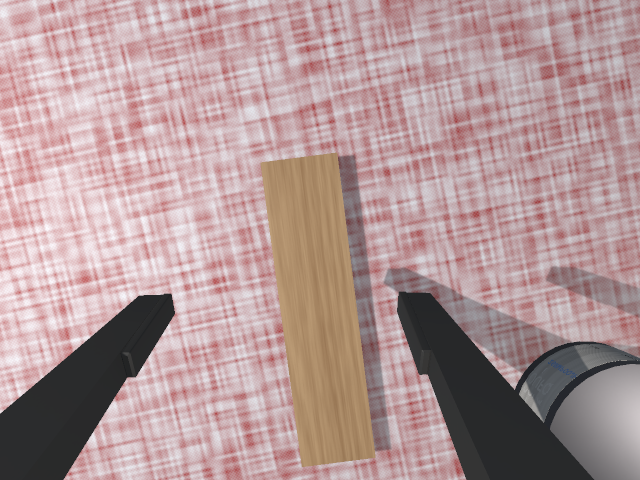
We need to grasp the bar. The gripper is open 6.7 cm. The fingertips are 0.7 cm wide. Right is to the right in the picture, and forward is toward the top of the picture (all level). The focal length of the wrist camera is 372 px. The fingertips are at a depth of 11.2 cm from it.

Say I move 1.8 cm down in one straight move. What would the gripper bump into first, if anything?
Nothing
